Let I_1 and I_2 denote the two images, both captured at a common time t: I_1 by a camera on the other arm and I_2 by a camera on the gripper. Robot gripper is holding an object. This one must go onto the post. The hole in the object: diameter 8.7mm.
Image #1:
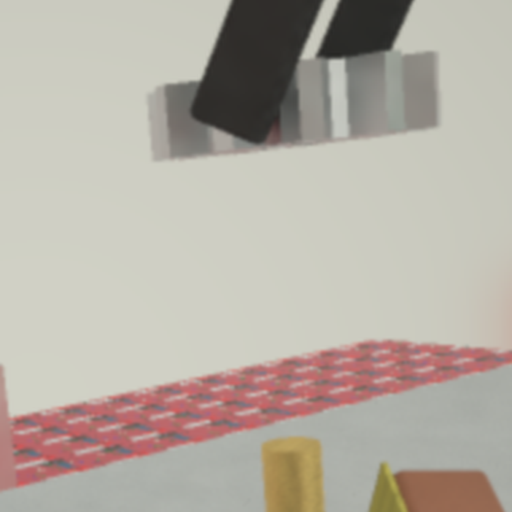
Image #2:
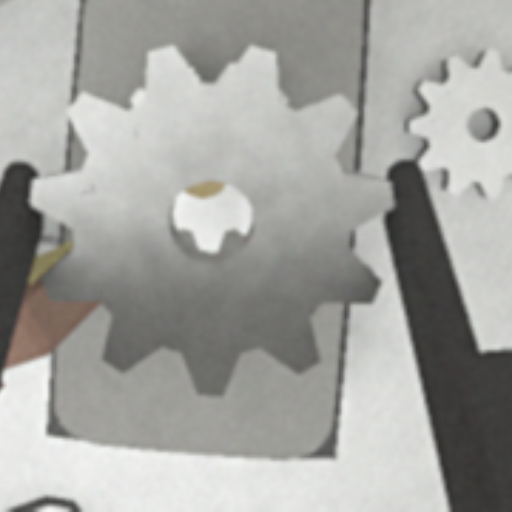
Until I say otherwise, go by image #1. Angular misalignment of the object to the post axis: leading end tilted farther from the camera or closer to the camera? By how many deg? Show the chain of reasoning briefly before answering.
If it were straight, the object would be seen about 91° from end-on
It's seen about 91° from end-on
Its back end leans 91 - 91 = 0°
Answer: 0°
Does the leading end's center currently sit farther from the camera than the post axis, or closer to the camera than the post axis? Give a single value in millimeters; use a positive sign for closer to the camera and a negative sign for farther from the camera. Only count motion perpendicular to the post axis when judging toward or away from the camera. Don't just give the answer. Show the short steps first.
Leading end at (292, 145), post at (290, 444)
Gap along the axis ≈ 41.2 mm
Pushed straight on, it lands at (310, 440)
Its miss has a component of 2.9 px farther from the camera
Scale that way ≈ 1.73 px/mm
Offset = 2.9 / 1.73 = 1.7 mm
Answer: -1.7
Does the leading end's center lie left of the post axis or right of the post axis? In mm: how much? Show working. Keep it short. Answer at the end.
Leading end at (292, 145), post at (290, 444)
Gap along the axis ≈ 41.2 mm
Pushed straight on, it lands at (310, 440)
Its miss has a component of 20.3 px right
Scale that way ≈ 7.22 px/mm
Offset = 20.3 / 7.22 = 2.8 mm
Answer: 2.8 mm right
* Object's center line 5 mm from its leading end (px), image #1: (289, 107)
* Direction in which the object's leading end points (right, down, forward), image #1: [0.11, 0.98, 0.19]
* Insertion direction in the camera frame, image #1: [0.11, 0.98, 0.19]
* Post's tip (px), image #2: (202, 171)
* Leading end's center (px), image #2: (213, 213)
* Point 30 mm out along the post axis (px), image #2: (195, 186)
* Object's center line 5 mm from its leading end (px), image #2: (212, 218)
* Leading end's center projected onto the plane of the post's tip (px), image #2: (218, 186)
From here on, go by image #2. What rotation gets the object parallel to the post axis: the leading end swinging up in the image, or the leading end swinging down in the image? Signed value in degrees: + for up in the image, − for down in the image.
0
